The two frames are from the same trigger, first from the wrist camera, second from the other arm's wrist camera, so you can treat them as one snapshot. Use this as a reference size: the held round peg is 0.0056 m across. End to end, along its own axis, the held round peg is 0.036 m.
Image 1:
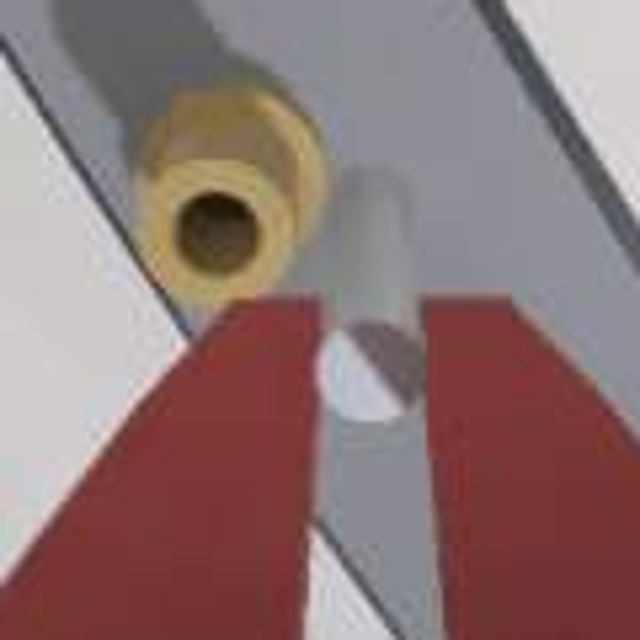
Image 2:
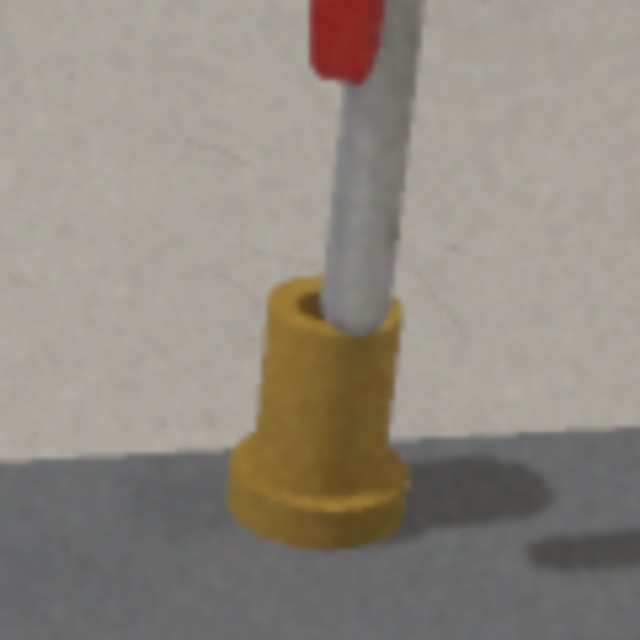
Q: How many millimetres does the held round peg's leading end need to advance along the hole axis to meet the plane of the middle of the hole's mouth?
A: 3 mm
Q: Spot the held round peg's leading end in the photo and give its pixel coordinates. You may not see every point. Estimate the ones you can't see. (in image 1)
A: [369, 192]
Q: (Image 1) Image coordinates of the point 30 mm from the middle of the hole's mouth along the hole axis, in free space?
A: [173, 379]
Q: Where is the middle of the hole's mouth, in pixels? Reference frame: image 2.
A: [335, 304]
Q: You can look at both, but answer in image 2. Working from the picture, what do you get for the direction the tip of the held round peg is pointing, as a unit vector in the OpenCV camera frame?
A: [-0.05, 0.89, 0.45]
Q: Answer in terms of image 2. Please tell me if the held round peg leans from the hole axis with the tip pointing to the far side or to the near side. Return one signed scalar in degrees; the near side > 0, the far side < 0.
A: 0
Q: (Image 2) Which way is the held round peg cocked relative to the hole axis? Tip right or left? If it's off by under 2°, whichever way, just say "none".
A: none
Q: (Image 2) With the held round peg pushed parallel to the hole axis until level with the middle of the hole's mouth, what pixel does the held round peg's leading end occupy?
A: [349, 369]
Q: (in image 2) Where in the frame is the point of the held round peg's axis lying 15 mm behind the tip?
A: [371, 159]
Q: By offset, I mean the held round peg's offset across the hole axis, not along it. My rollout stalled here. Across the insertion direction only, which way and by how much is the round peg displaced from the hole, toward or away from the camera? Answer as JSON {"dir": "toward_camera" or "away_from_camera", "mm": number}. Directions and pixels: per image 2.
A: {"dir": "toward_camera", "mm": 12}
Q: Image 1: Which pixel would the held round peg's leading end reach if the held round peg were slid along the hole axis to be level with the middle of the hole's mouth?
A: [369, 181]
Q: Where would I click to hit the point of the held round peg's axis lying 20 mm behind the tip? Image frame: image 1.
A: [370, 278]
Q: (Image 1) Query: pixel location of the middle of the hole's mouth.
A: [215, 234]
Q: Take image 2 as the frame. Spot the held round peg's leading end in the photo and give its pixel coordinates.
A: [353, 332]
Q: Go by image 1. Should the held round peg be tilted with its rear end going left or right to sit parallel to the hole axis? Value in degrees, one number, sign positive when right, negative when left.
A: 0
